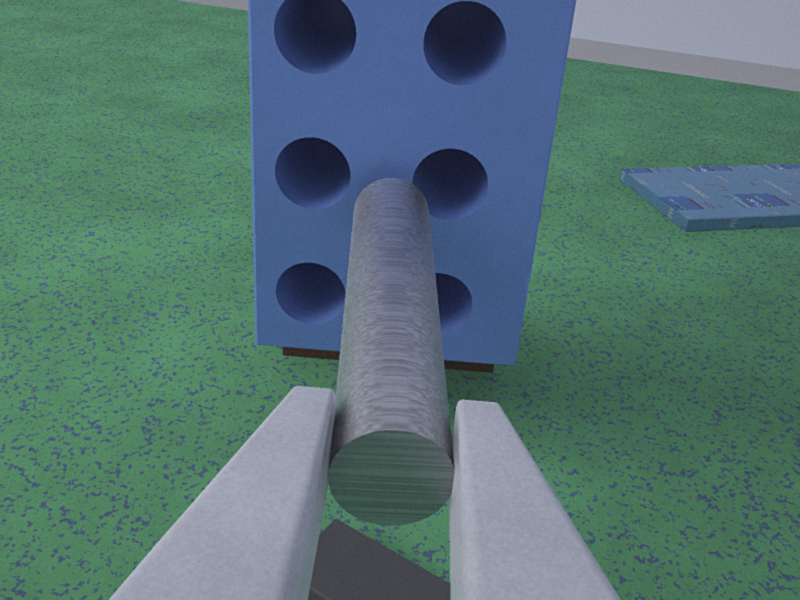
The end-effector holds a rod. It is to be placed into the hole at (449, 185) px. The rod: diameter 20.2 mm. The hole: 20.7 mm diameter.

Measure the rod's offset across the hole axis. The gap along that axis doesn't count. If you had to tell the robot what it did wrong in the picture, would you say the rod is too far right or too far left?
I'd say it's too far left.
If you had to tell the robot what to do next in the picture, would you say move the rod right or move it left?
I'd say move it right.
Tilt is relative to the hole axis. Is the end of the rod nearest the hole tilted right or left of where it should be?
left
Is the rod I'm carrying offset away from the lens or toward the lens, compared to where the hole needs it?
It's offset away from the lens.
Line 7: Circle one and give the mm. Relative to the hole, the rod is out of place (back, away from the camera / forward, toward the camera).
Back, away from the camera, 6 mm
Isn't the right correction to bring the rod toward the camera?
Yes
